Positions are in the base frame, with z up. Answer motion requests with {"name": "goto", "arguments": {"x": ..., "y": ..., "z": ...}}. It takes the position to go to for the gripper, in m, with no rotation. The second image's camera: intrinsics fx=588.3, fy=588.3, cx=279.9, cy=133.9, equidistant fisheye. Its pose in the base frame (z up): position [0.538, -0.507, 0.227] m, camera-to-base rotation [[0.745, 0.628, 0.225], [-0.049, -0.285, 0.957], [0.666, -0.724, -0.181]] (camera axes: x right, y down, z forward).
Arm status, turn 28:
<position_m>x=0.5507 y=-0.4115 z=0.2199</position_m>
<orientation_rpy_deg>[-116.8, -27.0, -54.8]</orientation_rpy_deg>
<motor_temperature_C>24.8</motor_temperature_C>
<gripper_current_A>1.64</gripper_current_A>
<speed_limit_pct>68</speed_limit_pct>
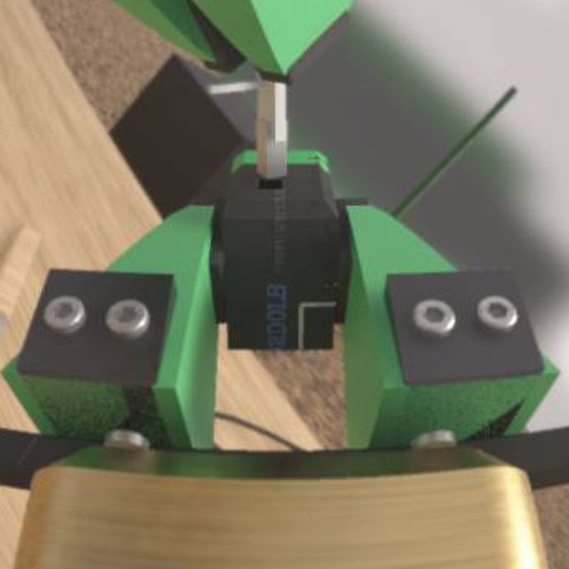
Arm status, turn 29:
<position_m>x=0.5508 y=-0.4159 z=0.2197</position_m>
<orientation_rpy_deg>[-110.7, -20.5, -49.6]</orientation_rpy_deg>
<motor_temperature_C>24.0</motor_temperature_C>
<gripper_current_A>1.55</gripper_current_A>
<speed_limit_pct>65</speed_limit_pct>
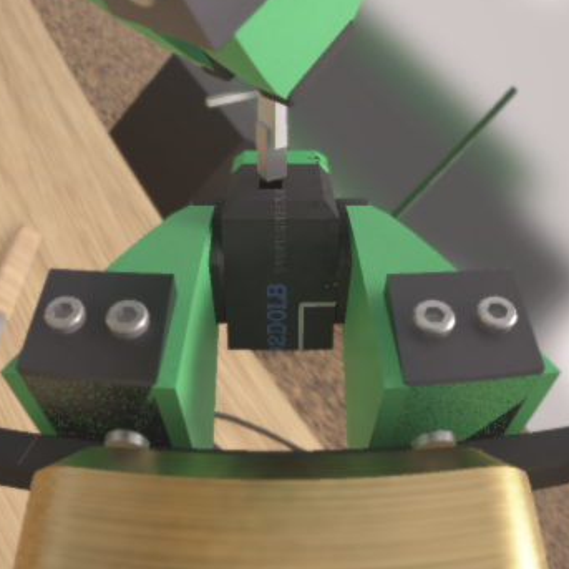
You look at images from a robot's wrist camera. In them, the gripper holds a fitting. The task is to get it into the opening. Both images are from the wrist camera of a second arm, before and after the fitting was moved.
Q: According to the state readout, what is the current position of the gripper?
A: x=0.5508 y=-0.4159 z=0.2197
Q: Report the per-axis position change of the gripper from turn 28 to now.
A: x=0.0001 y=-0.0044 z=-0.0002
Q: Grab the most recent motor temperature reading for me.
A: 24.0 C
